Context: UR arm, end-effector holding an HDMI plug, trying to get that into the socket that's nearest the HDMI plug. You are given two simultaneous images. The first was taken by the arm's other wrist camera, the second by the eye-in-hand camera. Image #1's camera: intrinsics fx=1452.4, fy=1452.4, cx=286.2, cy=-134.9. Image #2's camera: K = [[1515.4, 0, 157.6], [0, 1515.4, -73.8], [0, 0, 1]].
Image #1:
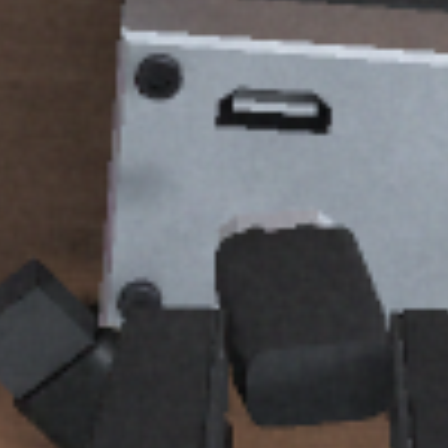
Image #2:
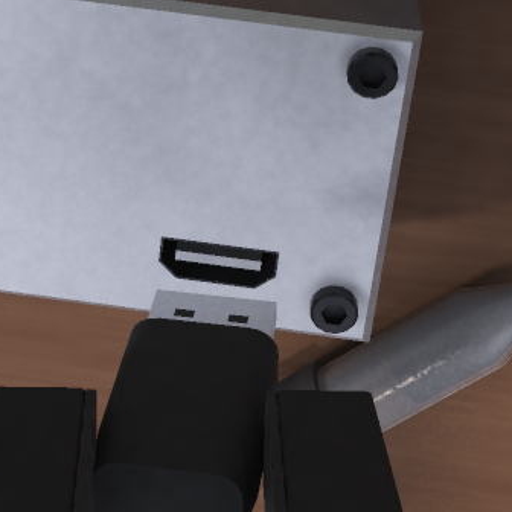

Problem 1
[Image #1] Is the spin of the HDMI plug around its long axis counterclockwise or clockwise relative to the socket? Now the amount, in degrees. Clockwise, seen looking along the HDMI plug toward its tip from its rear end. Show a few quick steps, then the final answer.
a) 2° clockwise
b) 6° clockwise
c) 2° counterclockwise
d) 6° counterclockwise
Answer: Across its tip, its midline runs from (217, 232) to (331, 223)
Matched to the socket, that would run from (217, 226) to (331, 228)
So it's rolled about 6° counterclockwise
Final answer: d
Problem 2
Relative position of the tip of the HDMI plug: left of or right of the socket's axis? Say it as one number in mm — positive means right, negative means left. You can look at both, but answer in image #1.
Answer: -1.2
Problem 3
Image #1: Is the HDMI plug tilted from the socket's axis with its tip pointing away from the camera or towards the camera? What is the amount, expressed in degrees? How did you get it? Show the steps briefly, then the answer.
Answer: If it were straight, the HDMI plug would be seen about 31° from end-on
It's seen about 30° from end-on
Its rear end leans 31 - 30 = 1° towards the camera, so its tip points away from the camera
Final answer: 1° away
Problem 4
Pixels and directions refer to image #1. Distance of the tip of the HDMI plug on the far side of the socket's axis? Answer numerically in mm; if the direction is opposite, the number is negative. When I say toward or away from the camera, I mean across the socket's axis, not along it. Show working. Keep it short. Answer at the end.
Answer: Image #1: tip at (275, 227), socket at (274, 110)
Image #2: tip at (216, 310), socket at (217, 263)
Let g be the gap along the axis, d the offset away from image #1's camera, and s the offset to the right in image #1
s ≈ -1.2 mm
In image #1 it looks 14.0 mm out along the axis: 0.44 g + 0.9 d + 0.01 s = 14.0
In image #2 it looks 5.3 mm out along the axis: 0.53 g - 0.84 d + 0.12 s = 5.3
Solving: g = 19.7 mm, d = 5.9 mm
Final answer: 5.9
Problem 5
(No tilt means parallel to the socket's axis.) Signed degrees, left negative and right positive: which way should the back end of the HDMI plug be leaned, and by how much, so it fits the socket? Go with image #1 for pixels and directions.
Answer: -6°
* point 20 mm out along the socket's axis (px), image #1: (281, 184)
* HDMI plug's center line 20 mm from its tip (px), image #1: (300, 318)
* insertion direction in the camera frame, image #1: [-0.05, -0.28, 0.96]
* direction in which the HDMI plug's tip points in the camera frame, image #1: [-0.15, -0.25, 0.96]
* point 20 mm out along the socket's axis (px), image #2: (209, 355)
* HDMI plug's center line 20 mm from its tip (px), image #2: (188, 423)
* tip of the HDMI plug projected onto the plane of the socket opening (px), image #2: (224, 223)
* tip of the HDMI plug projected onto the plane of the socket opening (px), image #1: (268, 150)
